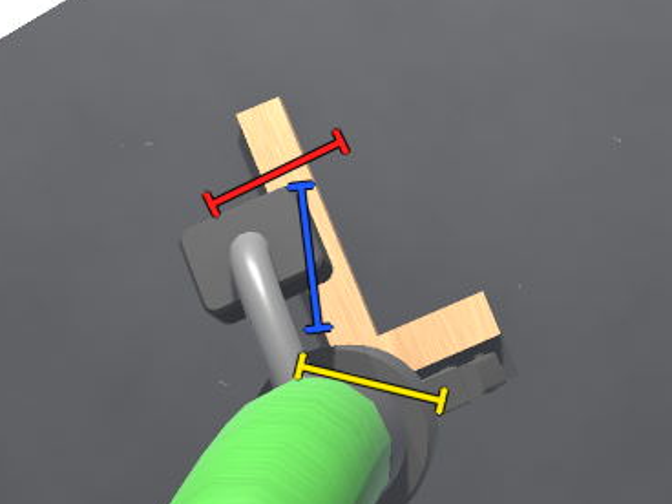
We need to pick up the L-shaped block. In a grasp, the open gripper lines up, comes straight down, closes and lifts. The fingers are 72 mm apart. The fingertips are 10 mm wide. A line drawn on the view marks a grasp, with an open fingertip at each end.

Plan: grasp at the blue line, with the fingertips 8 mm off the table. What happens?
A finger hits the L-shaped block on the way in.
